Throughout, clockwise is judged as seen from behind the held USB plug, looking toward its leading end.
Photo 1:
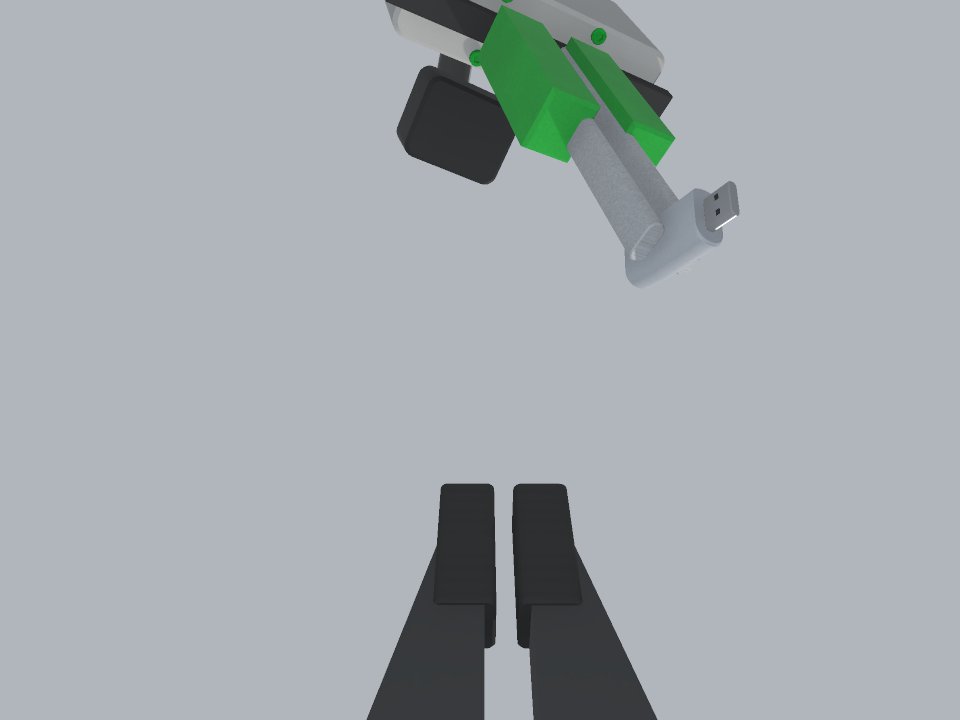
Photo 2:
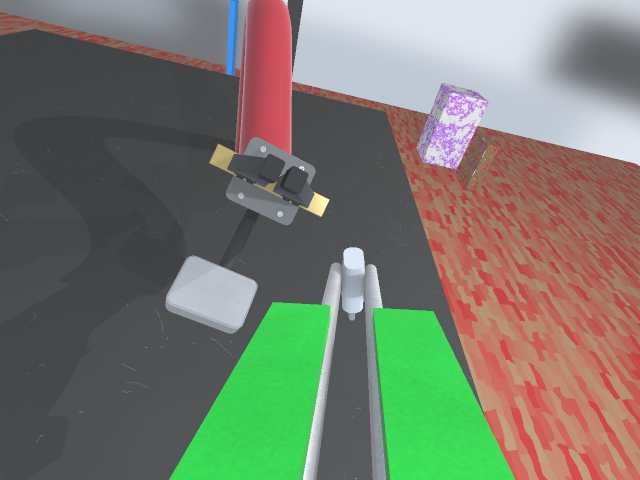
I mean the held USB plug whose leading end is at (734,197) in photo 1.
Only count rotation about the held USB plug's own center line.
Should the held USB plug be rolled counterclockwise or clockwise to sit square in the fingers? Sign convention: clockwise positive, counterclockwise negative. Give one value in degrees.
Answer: 4
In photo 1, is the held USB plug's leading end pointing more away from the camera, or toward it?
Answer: toward
